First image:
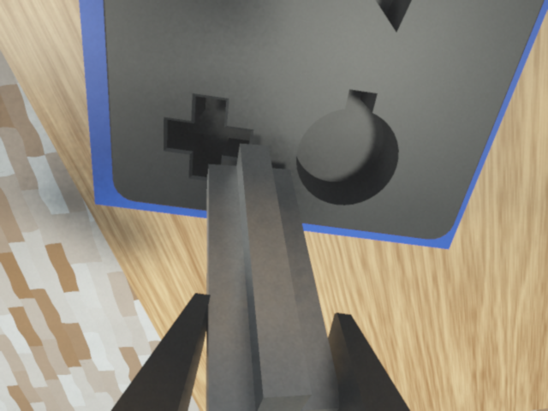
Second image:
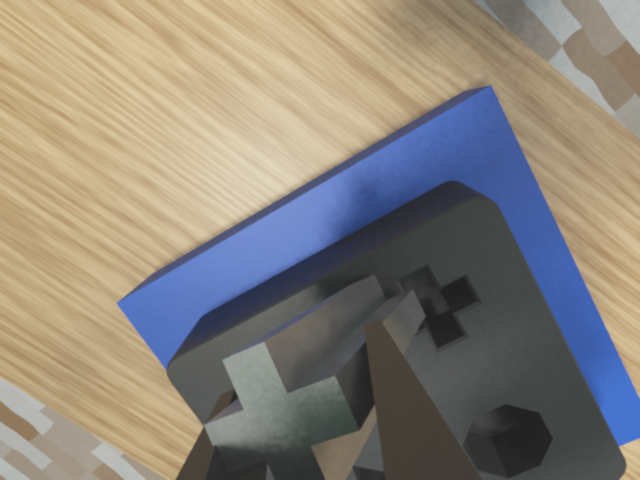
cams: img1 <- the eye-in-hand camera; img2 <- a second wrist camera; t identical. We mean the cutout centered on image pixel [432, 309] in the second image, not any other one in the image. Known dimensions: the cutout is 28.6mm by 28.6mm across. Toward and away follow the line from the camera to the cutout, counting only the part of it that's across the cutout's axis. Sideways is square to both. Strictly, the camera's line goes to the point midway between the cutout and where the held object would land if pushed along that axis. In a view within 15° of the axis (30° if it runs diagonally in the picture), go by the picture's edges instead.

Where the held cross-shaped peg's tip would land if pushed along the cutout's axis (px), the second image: [378, 309]

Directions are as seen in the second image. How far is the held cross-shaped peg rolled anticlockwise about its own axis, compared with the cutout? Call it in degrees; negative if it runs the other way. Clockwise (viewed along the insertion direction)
-1.4
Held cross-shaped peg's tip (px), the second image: [380, 318]

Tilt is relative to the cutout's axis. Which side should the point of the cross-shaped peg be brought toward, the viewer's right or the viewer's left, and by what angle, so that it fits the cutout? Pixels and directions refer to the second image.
The viewer's left, 13.4°

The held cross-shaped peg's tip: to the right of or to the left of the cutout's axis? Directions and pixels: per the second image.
Left

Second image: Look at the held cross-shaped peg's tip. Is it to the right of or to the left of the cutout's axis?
Left

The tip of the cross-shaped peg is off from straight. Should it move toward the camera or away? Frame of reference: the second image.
toward

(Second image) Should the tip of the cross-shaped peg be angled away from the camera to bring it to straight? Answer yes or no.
no
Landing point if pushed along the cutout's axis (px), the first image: [249, 169]
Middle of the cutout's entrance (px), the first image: [207, 140]
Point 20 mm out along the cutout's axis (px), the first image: [196, 160]
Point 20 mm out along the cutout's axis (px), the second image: [445, 338]
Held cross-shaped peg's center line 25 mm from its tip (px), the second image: [359, 340]
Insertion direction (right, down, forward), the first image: [0.01, -0.45, 0.89]
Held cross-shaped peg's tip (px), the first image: [248, 177]

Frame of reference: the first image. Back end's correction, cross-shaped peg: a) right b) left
b

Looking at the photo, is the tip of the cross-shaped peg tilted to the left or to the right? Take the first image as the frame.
To the left.

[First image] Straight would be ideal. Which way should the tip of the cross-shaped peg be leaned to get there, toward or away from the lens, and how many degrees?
Away from the lens, 15.5°

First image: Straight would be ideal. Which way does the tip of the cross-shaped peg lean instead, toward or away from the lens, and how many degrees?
Toward the lens, 15.5°
